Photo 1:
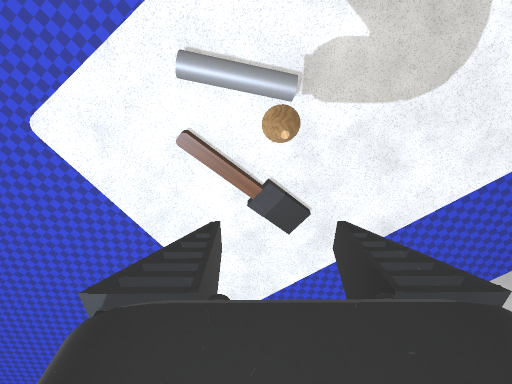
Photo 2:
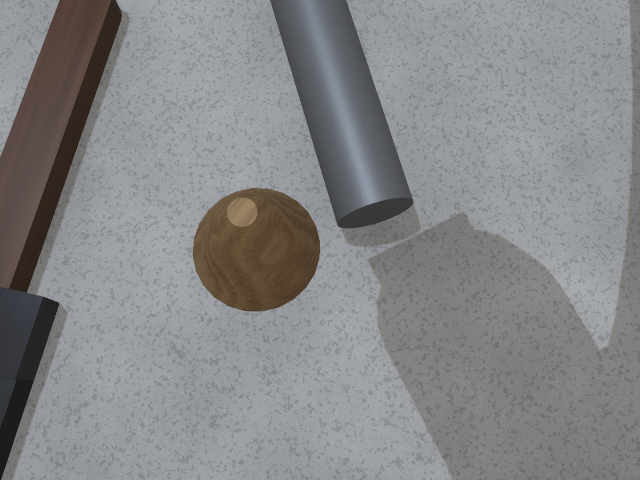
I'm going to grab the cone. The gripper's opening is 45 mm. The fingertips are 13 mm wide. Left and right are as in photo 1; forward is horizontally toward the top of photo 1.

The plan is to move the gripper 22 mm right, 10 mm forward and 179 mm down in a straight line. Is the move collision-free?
Yes.
